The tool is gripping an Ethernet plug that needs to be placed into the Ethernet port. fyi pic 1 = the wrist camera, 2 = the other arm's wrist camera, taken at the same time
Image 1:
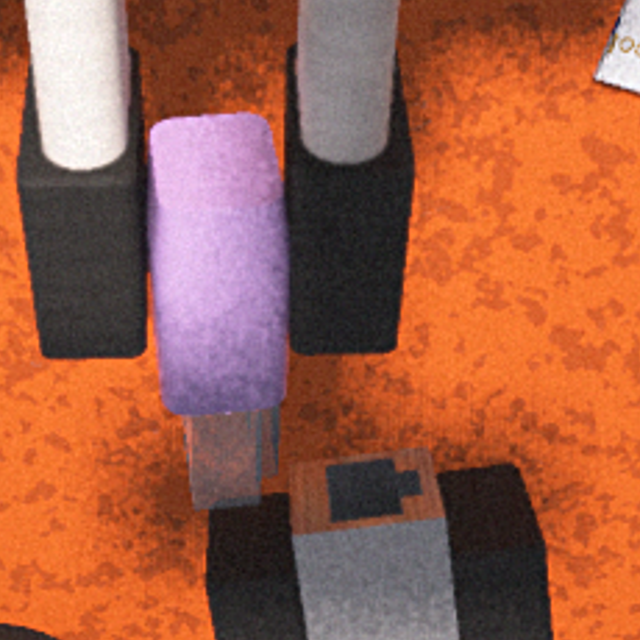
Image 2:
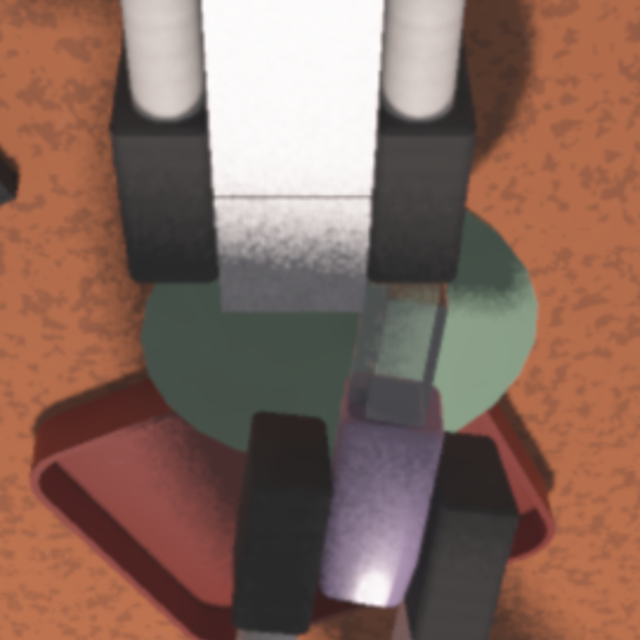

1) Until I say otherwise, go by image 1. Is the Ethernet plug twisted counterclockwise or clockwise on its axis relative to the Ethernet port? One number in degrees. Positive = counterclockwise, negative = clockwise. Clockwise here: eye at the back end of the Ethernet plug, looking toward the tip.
6
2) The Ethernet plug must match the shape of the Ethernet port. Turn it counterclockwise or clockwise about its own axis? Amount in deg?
6 degrees clockwise
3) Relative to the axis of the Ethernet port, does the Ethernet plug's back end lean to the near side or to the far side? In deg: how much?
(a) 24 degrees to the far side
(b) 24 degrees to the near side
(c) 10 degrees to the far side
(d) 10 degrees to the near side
b
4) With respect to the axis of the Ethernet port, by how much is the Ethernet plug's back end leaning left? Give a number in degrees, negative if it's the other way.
-7
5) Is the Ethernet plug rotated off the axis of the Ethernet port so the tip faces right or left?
Left
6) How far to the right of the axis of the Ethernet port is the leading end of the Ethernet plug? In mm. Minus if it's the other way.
-13.8
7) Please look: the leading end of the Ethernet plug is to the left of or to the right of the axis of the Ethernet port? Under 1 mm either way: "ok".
Left
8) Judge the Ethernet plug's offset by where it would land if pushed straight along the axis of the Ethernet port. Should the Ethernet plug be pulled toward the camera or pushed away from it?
pulled
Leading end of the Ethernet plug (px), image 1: (220, 463)
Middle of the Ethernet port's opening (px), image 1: (362, 489)
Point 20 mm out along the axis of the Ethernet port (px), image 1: (338, 305)
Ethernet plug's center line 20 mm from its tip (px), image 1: (218, 323)
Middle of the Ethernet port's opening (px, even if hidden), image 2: (292, 259)
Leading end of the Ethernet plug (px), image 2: (417, 282)
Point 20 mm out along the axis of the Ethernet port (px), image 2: (292, 376)
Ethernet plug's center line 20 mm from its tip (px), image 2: (387, 438)
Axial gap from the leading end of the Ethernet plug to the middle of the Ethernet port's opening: 4.5 mm
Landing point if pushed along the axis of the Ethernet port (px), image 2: (420, 254)
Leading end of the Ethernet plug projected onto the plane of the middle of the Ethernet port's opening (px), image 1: (227, 502)
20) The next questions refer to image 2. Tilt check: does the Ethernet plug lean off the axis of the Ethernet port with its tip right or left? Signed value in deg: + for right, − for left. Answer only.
6
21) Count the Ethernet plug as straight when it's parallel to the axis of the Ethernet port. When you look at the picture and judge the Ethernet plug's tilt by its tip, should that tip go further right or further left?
The tip should go further left.
